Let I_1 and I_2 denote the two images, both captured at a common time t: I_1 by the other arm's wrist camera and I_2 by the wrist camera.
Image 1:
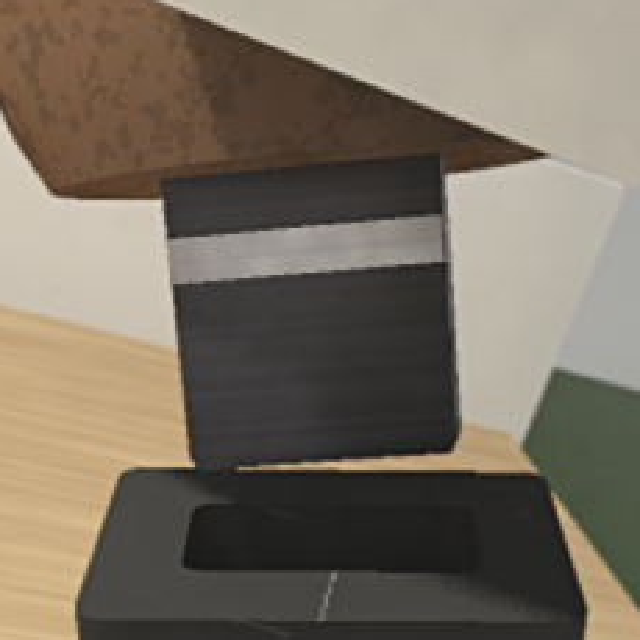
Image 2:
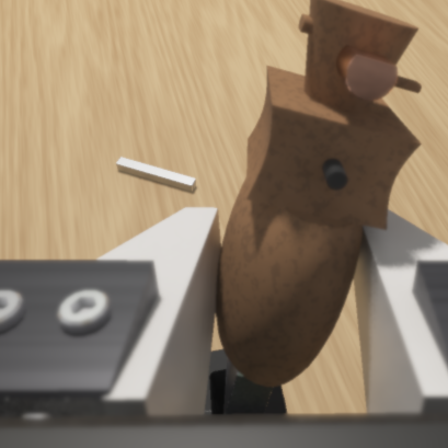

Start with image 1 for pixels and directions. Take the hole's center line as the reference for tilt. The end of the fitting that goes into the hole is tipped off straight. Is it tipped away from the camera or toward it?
toward
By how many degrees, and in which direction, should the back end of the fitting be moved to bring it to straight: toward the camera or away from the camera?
19°, toward the camera
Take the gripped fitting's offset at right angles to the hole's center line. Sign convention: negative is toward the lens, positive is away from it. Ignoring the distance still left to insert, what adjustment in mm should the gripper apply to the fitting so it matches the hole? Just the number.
-2.0
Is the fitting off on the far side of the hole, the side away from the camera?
Yes
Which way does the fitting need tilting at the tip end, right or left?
Left
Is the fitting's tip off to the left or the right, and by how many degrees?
The right, 5°
